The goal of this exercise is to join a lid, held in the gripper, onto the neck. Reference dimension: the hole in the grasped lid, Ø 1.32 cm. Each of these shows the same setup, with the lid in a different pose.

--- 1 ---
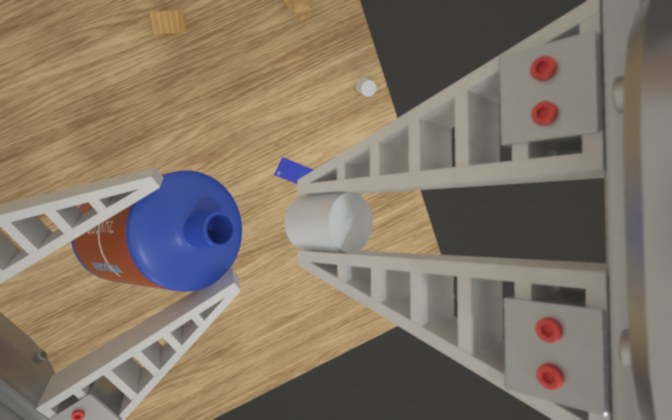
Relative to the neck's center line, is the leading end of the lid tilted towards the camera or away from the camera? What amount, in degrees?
Away, 6°
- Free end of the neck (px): (220, 229)
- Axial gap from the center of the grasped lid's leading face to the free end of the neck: 28.6 mm

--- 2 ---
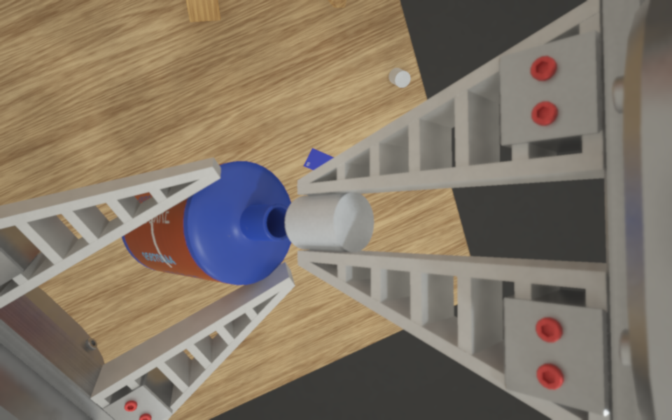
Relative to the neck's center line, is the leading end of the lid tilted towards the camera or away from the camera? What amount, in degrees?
0°
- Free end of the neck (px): (279, 222)
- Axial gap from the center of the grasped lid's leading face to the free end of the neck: 10.4 mm

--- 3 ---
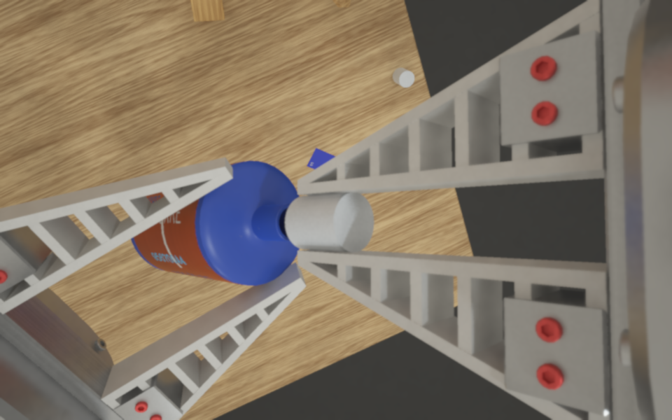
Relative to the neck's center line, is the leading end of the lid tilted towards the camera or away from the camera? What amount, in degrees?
0°
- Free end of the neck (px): (291, 222)
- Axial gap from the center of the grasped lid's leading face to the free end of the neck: 7.0 mm

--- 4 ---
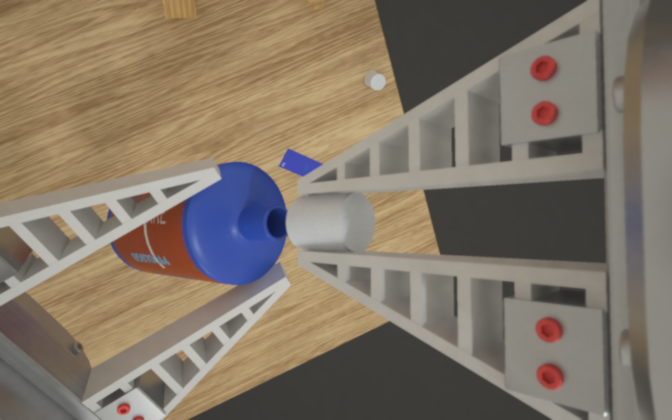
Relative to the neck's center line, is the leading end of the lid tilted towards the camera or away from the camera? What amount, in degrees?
0°
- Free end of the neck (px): (278, 222)
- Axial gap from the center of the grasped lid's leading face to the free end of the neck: 12.4 mm

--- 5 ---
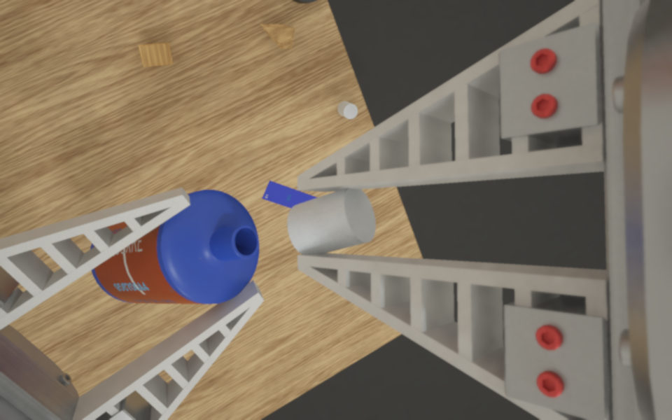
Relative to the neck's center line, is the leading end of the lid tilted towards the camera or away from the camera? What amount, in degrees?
Towards, 7°
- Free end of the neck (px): (246, 241)
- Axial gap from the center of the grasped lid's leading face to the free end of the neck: 31.1 mm

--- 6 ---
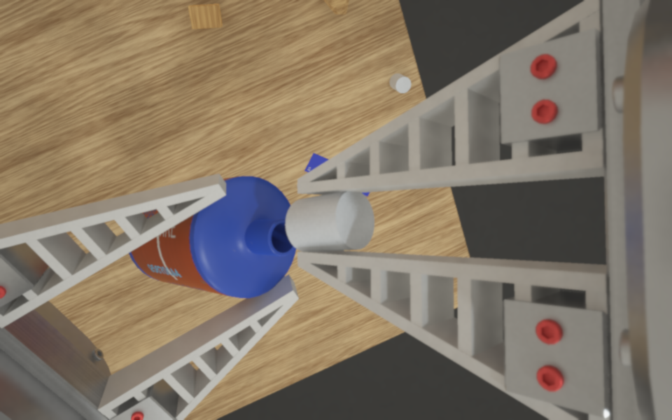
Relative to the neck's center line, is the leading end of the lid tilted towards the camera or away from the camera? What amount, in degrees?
Towards, 2°
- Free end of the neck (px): (283, 237)
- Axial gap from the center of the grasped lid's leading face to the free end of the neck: 11.6 mm

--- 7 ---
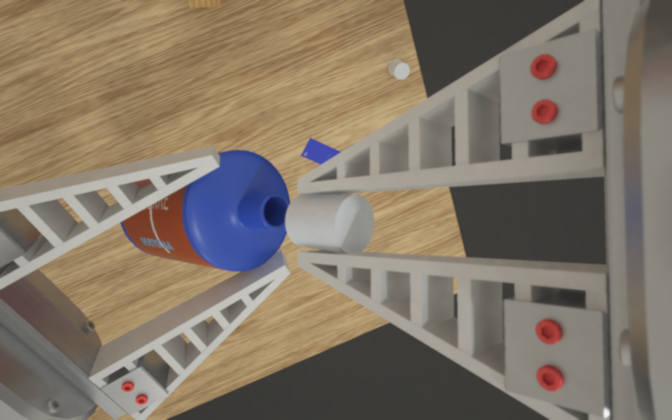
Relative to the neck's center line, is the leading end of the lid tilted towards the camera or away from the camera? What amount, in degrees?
Towards, 1°
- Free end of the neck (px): (276, 211)
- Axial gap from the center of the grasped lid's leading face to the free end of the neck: 13.6 mm
